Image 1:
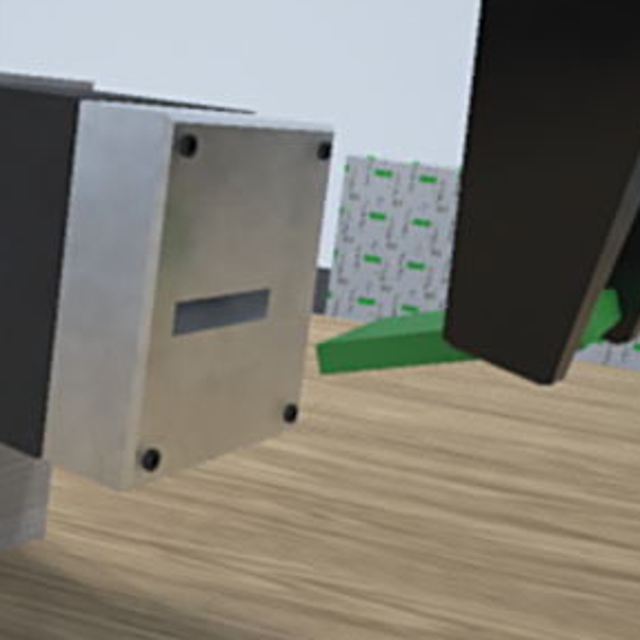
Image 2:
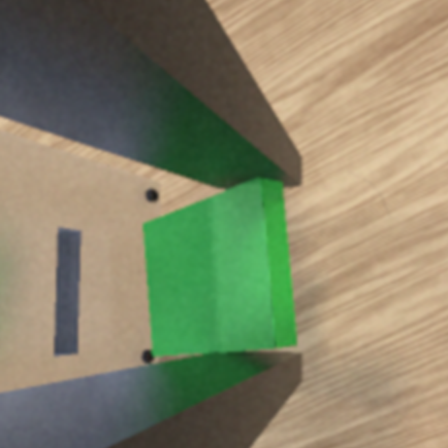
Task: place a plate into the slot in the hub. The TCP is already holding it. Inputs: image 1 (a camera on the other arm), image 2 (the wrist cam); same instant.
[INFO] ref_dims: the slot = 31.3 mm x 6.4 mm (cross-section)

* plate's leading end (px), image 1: (352,344)
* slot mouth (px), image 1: (224,310)
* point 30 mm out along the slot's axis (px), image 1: (361,349)
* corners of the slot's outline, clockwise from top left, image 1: (175,302), (270,287), (266,318), (171,337)
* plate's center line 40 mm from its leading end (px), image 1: (586,318)
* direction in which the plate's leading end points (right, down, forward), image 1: [-0.83, 0.19, 0.53]
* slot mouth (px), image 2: (67,291)
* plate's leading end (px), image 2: (158,289)
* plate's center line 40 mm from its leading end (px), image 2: (271,264)
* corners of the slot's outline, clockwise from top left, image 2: (57,226), (81,230), (77,354), (53,356)
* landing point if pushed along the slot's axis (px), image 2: (66,290)
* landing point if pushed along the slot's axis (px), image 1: (225,308)

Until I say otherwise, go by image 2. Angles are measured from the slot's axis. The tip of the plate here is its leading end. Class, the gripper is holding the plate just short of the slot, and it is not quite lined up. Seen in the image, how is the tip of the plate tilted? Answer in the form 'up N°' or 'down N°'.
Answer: down 6°

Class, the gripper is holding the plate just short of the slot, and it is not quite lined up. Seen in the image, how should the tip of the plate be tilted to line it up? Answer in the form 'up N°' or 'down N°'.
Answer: up 6°

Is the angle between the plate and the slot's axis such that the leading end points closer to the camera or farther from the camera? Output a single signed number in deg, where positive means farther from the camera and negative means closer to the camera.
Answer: +19

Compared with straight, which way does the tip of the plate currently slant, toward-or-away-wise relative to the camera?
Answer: Away from the camera
